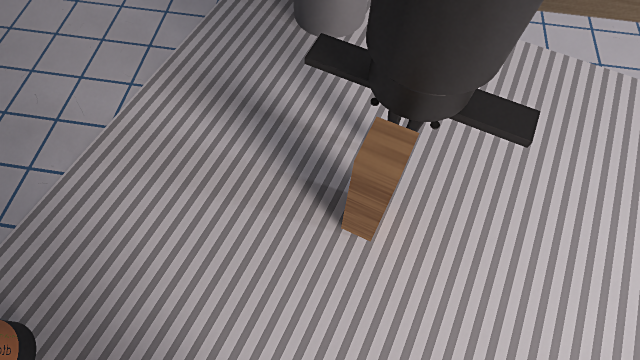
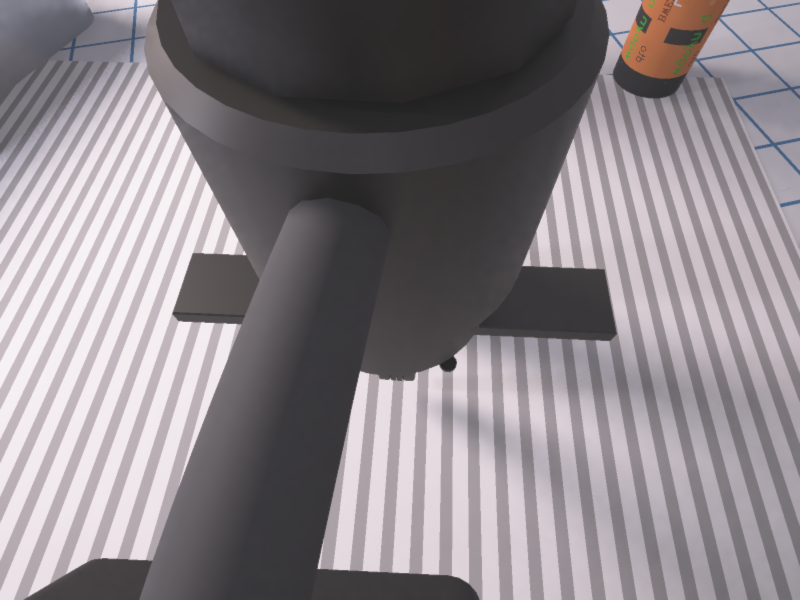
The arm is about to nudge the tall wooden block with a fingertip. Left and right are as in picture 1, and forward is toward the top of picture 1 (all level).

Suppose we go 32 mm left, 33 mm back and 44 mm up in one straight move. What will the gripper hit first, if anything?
The tall wooden block
